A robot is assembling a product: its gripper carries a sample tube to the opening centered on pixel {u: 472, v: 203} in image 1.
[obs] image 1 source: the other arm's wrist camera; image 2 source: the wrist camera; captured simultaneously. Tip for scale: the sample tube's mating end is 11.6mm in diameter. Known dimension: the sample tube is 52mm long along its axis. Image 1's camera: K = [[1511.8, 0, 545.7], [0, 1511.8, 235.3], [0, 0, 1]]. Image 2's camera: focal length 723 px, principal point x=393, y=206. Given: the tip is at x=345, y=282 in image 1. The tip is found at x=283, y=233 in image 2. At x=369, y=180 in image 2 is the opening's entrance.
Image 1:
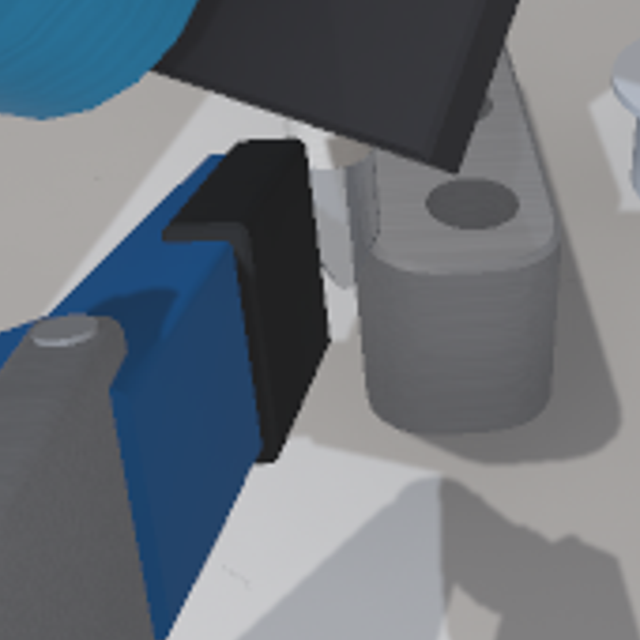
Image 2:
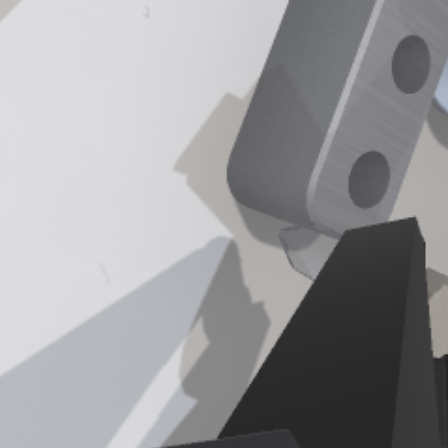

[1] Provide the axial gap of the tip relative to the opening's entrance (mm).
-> 0.6
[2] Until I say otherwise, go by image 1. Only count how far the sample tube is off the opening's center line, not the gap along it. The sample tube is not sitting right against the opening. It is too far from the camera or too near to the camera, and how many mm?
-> Too near to the camera, by 21.8 mm.
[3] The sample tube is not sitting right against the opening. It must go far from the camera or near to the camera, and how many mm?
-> Far from the camera, by 21.8 mm.
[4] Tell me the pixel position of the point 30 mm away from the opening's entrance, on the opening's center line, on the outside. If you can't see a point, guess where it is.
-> x=477, y=35
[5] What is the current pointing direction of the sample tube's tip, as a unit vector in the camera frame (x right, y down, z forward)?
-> [-0.01, 0.76, 0.65]
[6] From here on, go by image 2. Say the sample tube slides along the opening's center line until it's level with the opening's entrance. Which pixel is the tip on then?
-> x=282, y=233
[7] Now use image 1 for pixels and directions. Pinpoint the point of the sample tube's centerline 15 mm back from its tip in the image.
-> x=337, y=202
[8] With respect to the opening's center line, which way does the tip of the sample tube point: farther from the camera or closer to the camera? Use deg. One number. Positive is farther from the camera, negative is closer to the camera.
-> 5.1
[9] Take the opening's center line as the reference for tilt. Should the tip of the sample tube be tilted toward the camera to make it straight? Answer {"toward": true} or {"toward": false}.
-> {"toward": true}
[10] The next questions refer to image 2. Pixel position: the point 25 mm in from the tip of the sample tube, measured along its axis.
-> x=351, y=270
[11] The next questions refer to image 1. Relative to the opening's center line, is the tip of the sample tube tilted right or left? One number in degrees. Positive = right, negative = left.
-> 2.8
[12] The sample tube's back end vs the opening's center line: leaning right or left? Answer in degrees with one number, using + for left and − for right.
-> 2.8
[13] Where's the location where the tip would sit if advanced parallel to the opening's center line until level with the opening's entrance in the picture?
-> x=345, y=285
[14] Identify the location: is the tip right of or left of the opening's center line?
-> Left
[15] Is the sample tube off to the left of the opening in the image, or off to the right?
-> It's off to the left.
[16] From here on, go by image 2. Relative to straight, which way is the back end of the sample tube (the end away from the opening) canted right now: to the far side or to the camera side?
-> Camera side
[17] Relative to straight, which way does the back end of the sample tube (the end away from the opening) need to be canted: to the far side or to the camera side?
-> Far side
